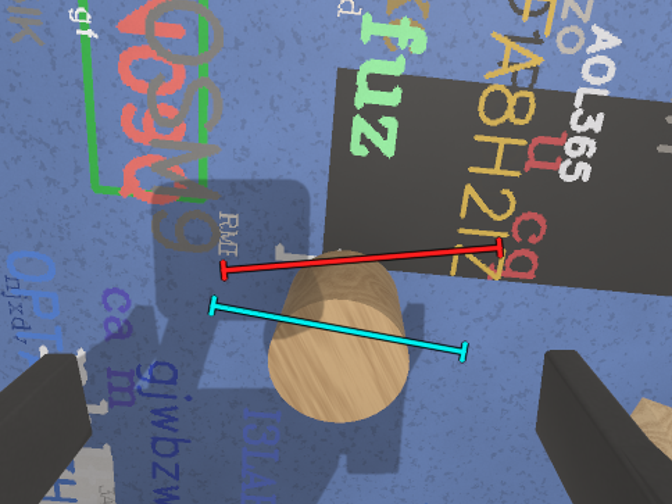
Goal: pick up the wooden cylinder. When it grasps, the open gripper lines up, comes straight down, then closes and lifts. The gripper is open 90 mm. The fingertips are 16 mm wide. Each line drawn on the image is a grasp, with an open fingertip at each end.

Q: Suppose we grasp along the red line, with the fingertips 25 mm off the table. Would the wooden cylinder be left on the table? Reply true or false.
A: true
